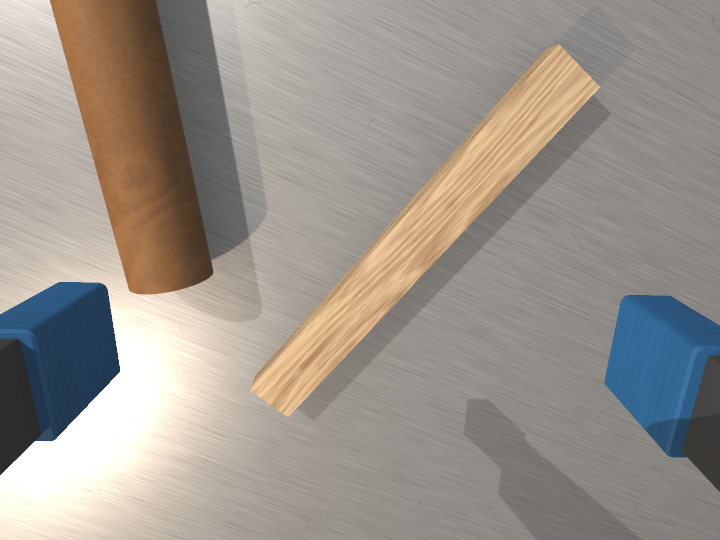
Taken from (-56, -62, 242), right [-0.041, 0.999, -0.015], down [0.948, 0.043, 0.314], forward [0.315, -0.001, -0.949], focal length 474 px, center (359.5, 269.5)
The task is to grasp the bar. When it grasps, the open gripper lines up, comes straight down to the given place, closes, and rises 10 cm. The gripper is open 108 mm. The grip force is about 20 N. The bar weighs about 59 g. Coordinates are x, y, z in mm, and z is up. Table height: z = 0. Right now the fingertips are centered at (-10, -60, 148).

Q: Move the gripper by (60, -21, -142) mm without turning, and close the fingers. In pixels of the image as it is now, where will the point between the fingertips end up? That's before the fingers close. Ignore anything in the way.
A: (321, 317)

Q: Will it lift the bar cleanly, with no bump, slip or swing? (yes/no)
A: yes

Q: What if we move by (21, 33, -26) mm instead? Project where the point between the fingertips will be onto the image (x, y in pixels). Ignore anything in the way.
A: (477, 366)

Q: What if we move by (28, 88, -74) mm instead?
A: (590, 326)
